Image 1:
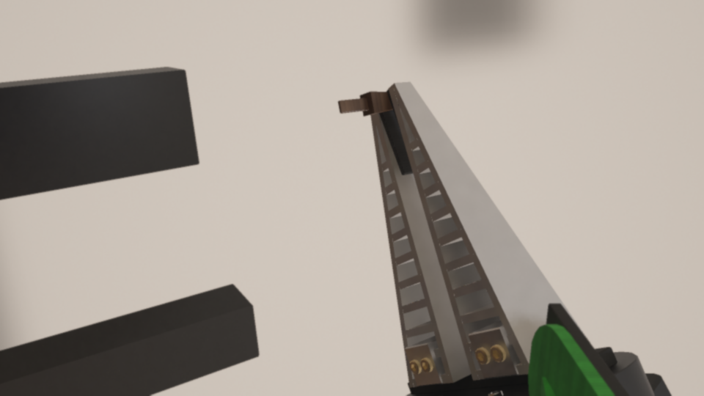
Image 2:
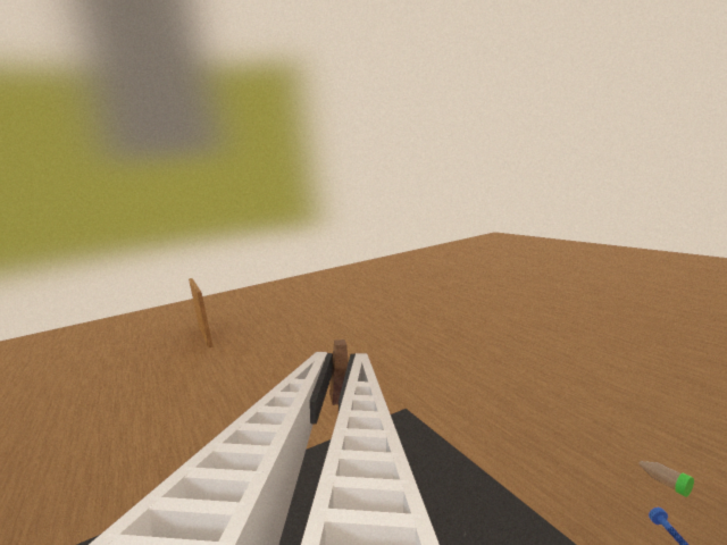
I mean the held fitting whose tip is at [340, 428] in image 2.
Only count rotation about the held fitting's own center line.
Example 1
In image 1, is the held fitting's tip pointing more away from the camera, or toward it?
Toward

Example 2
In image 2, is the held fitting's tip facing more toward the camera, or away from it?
Away
